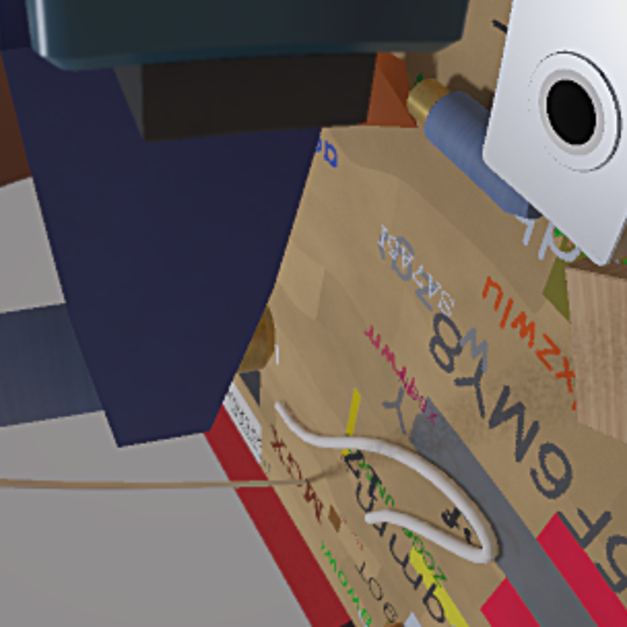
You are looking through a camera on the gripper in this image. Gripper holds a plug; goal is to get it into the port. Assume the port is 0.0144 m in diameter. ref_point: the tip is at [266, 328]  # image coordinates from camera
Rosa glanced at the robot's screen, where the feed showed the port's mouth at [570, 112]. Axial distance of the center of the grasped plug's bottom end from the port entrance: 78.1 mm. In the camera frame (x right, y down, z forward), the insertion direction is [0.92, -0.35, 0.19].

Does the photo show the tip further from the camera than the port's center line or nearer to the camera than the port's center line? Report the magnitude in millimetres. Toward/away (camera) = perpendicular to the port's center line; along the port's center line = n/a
further, 11 mm

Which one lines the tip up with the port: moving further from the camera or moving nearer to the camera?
nearer

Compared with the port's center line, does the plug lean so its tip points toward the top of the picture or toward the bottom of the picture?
down

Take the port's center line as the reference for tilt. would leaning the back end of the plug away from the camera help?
no

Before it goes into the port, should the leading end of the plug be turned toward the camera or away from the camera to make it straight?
away

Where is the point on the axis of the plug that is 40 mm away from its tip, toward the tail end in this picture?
[38, 364]

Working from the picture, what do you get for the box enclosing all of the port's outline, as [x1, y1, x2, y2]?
[546, 79, 596, 145]

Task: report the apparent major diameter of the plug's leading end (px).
56 px

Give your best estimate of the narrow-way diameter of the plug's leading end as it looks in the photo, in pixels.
16 px

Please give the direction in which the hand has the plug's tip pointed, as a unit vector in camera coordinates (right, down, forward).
[0.98, -0.16, 0.15]

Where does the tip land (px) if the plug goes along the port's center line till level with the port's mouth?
[569, 208]

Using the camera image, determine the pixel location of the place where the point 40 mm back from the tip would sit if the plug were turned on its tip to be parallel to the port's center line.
[50, 412]
